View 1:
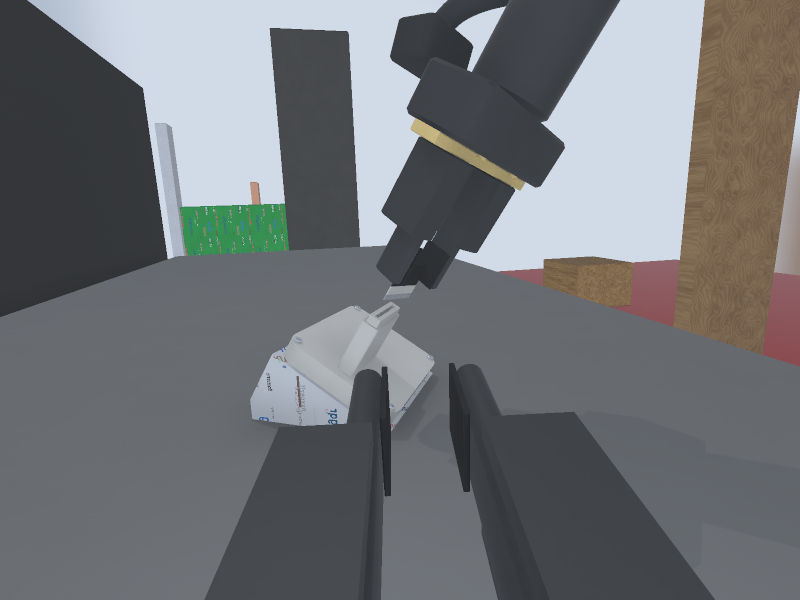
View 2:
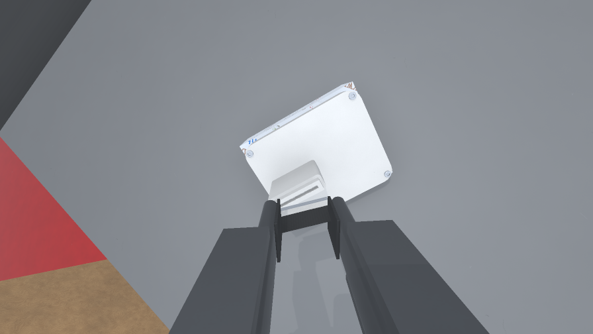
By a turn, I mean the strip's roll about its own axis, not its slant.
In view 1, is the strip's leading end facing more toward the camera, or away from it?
Away

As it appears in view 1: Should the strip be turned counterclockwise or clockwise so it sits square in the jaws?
Clockwise
